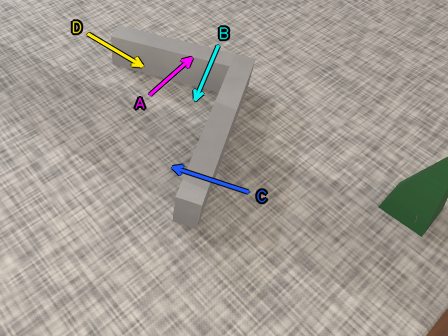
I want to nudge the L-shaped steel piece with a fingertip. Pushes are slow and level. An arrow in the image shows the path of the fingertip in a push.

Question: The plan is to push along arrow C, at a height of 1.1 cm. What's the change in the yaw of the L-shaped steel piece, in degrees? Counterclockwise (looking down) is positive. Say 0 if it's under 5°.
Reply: -25
